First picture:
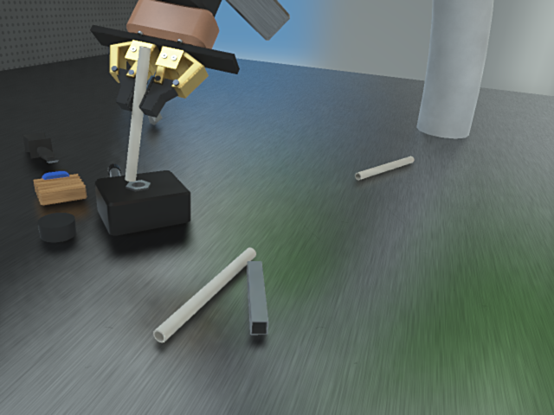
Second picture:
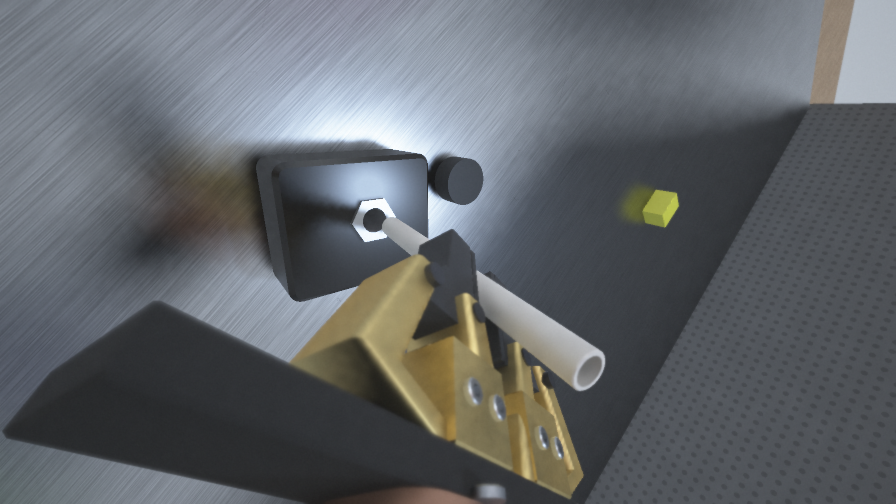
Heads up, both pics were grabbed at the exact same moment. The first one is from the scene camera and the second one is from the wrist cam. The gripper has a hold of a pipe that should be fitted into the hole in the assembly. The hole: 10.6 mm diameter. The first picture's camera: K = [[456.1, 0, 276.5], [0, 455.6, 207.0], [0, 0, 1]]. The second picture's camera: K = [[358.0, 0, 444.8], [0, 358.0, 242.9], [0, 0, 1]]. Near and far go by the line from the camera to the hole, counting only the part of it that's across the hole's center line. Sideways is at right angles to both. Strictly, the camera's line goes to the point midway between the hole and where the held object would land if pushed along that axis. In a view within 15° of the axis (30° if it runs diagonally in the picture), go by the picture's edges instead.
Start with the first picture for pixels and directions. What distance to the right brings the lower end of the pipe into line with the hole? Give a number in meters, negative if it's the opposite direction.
0.0059
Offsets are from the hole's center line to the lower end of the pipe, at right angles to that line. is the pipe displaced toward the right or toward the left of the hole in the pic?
toward the left
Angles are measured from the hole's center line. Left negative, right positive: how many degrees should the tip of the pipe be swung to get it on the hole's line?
9°
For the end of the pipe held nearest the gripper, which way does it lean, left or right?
right
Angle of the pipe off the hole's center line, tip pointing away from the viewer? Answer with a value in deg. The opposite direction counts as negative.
-1
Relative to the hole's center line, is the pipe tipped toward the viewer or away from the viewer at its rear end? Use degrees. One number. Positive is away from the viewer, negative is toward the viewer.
1
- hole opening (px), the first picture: (138, 184)
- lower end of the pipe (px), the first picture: (130, 179)
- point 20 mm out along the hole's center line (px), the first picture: (137, 161)
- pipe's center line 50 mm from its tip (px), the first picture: (137, 118)
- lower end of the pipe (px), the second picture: (391, 226)
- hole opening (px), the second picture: (374, 220)
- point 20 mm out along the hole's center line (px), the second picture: (399, 232)
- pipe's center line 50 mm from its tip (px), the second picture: (448, 267)
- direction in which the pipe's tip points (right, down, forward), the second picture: [-0.47, -0.29, 0.83]
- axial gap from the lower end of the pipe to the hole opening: 0.0041 m
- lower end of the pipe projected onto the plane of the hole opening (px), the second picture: (386, 224)
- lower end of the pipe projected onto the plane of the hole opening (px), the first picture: (130, 184)
